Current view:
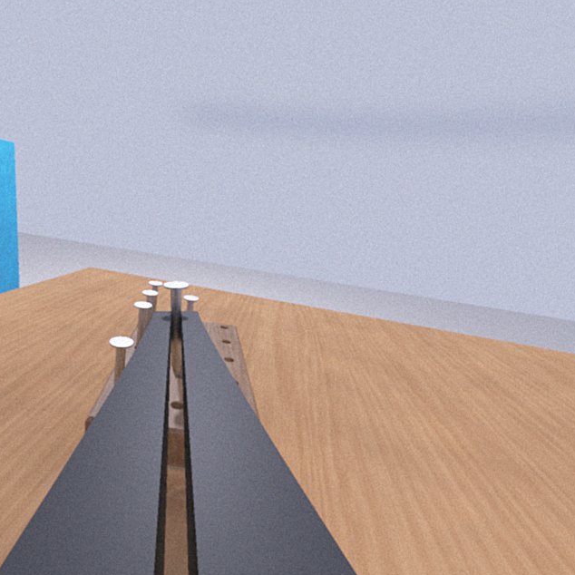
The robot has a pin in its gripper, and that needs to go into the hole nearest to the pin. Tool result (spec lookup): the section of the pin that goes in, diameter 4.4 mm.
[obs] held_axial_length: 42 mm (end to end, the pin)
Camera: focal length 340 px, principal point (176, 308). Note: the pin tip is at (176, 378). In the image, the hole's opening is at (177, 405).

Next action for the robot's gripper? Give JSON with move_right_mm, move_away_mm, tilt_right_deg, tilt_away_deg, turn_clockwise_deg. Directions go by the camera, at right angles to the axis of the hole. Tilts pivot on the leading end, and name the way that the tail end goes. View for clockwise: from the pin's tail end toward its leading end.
{"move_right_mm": 2.0, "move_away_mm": 1.8, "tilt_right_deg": 6, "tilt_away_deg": 0, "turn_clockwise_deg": 0}
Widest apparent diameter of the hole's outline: 13 px
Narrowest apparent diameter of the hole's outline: 8 px
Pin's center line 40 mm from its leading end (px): (176, 288)
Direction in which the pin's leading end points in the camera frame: [0.00, 0.95, 0.30]
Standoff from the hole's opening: 15 mm
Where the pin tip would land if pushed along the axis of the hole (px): (172, 407)
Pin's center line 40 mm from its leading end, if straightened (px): (187, 289)
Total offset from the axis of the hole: 3 mm
